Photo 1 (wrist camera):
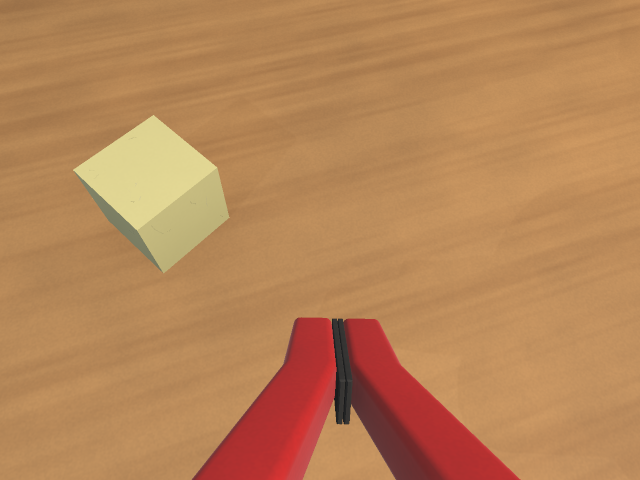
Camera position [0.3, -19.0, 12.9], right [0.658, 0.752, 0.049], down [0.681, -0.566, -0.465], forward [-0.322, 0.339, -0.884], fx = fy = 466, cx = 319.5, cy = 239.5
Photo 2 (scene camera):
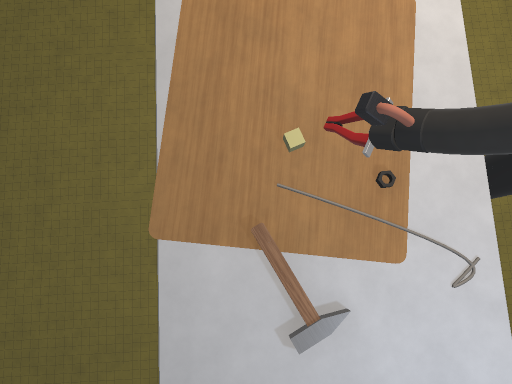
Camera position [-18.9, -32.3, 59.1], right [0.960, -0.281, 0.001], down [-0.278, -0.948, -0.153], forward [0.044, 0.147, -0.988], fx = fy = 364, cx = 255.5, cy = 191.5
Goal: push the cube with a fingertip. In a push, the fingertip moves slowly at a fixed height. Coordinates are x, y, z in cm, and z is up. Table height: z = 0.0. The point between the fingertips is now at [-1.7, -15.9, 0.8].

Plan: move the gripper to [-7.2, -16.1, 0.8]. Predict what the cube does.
It slides, and turns counterclockwise by about 25° (seen from above).
